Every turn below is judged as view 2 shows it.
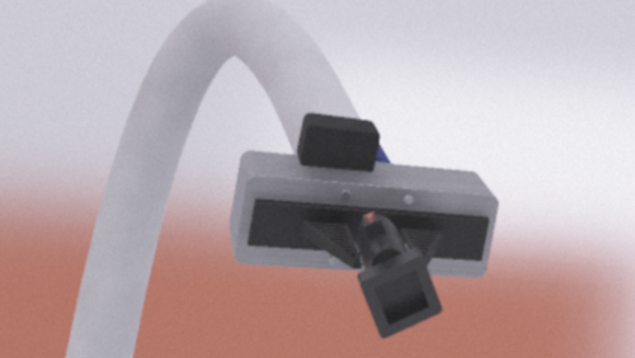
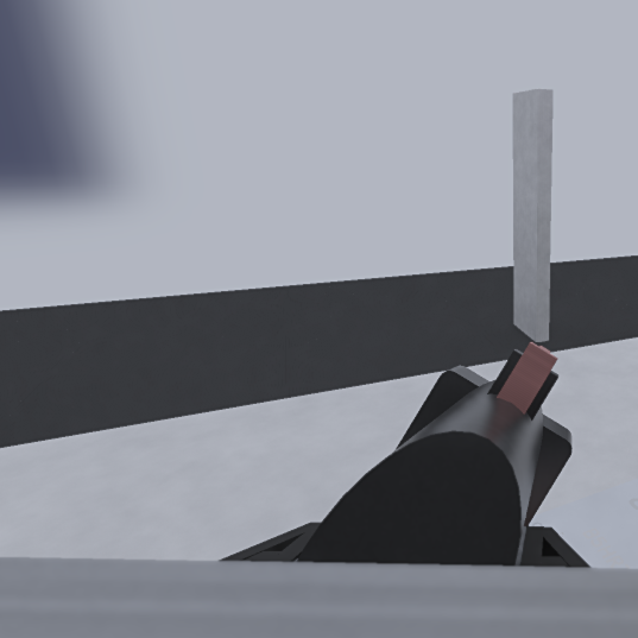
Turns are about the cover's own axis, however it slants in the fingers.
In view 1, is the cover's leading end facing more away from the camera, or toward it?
Toward
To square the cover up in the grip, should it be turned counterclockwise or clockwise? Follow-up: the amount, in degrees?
30.0° counterclockwise
